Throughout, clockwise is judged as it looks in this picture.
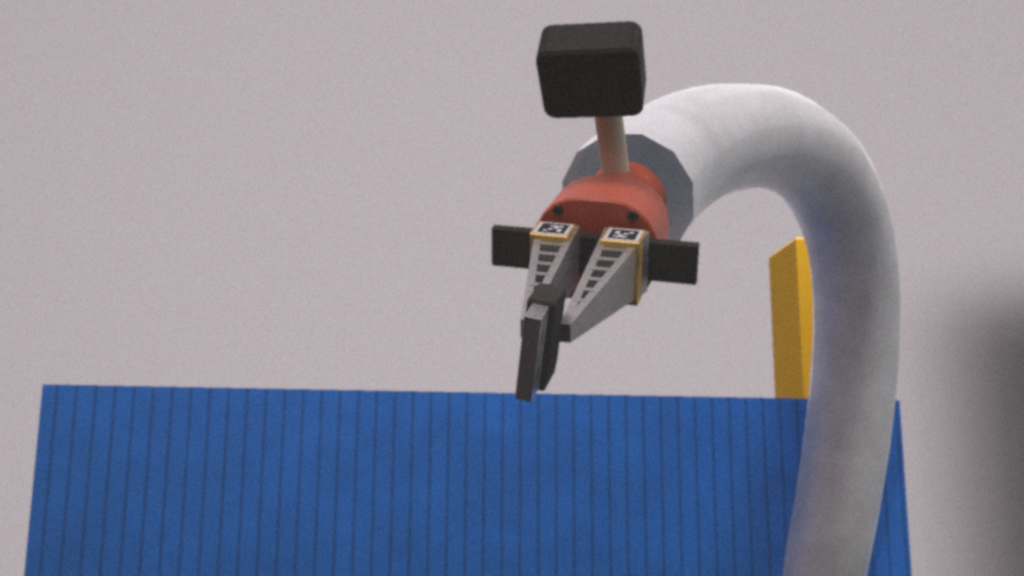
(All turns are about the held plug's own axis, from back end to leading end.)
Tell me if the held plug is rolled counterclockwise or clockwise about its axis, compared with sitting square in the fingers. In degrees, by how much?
clockwise, 6 deg
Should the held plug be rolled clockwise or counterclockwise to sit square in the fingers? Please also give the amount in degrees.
counterclockwise, 6 deg
